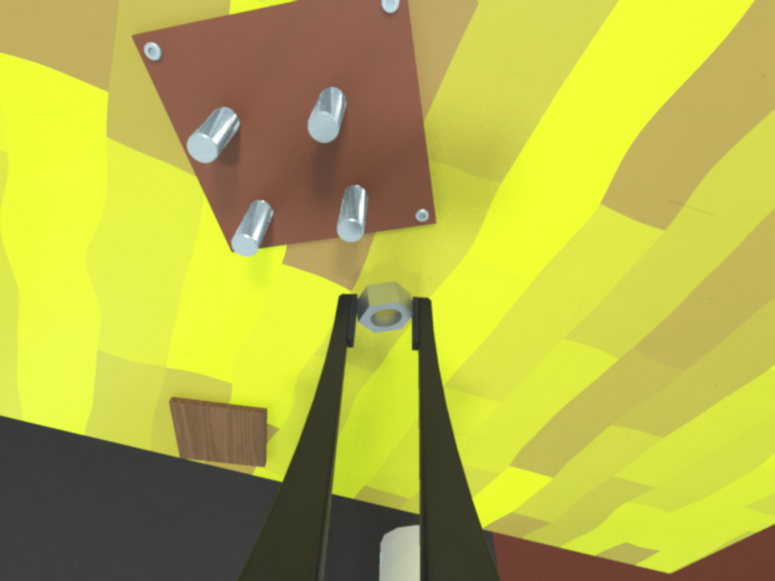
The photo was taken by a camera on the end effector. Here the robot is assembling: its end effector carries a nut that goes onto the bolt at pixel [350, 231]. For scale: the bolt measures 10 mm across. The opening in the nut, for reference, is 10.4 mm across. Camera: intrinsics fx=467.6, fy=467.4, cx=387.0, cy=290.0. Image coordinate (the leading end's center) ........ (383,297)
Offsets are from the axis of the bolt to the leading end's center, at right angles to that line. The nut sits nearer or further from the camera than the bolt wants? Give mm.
Further, 9.8 mm.
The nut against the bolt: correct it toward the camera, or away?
toward the camera
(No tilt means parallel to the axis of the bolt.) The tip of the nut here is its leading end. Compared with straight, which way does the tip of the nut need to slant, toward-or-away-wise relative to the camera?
Away from the camera
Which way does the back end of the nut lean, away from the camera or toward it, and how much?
Away from the camera, 14 degrees.
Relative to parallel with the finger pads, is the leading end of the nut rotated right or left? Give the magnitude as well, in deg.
9° left
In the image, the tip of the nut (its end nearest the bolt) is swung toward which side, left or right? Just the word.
left
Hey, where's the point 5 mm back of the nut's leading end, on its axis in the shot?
(384,309)
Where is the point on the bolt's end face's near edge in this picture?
(351,219)
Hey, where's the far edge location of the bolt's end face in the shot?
(349,242)
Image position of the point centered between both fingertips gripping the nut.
(384,299)
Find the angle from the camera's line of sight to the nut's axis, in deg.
54
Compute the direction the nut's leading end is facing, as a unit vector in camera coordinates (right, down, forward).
[-0.12, -0.79, 0.60]
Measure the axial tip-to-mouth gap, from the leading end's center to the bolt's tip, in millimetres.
23.4
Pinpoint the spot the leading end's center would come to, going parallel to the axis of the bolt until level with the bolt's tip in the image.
(384,257)
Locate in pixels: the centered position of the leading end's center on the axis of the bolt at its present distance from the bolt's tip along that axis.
(344,269)
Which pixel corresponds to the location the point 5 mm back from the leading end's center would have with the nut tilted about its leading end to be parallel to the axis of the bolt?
(382,306)
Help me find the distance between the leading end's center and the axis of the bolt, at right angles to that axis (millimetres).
16.7
